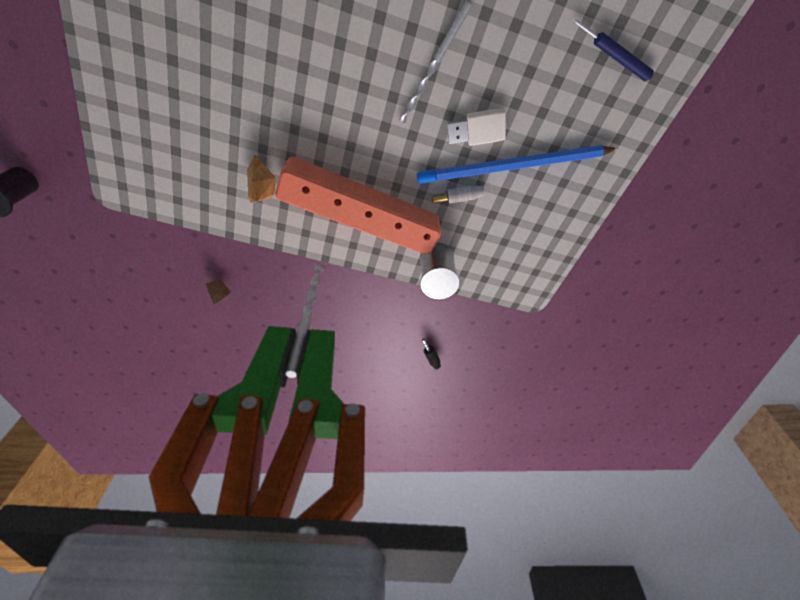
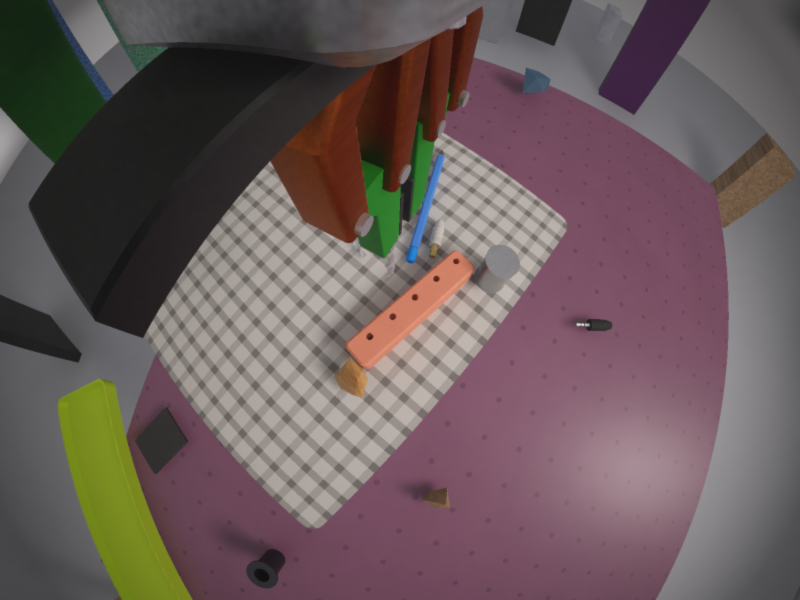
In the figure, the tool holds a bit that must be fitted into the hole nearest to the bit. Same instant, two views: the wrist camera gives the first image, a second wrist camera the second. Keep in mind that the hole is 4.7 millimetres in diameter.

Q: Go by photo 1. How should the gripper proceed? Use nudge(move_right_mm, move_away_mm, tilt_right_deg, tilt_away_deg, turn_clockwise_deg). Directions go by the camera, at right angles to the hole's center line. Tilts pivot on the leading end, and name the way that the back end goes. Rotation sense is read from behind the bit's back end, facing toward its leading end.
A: nudge(0.3, 1.6, 0, 0, 0)
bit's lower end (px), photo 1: (319, 267)
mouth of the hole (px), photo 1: (337, 202)
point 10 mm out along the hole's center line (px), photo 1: (335, 209)
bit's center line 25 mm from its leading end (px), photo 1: (311, 299)
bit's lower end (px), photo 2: (389, 273)
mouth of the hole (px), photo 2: (392, 316)
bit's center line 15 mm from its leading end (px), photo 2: (389, 260)
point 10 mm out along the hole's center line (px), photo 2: (392, 312)
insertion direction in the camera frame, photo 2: [-0.03, 0.28, 0.96]
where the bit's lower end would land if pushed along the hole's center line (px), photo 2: (390, 315)
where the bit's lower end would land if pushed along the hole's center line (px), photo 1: (337, 200)
